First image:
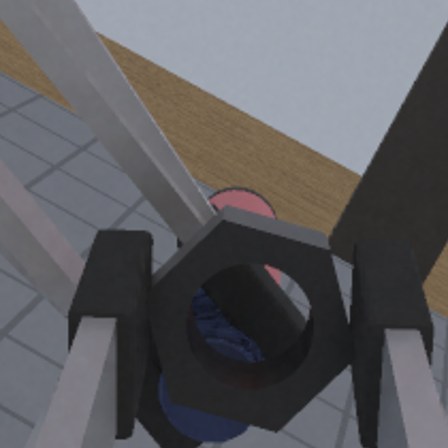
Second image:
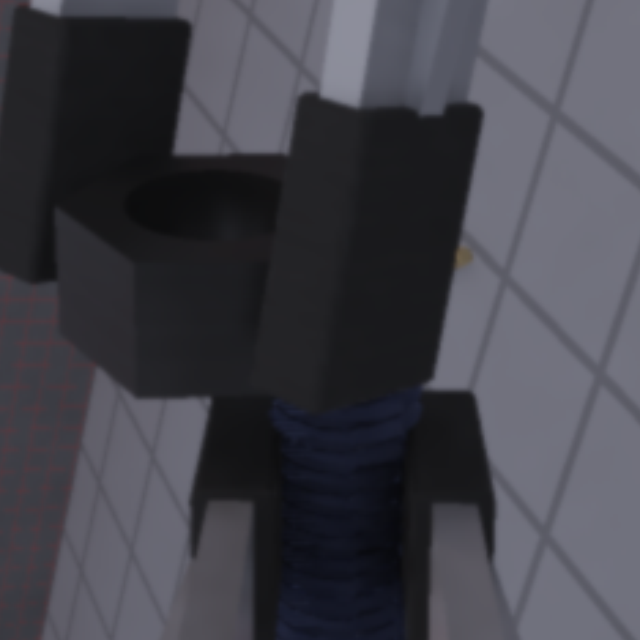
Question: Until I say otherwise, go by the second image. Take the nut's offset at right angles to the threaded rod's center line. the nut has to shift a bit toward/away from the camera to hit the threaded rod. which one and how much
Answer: away, 6.8 mm
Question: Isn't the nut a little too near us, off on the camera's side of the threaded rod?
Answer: Yes
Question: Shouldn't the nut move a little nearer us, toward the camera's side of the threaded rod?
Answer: No
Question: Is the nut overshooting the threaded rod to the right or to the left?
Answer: left
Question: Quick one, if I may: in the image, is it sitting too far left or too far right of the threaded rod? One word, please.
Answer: left
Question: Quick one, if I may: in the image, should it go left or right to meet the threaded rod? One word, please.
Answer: right
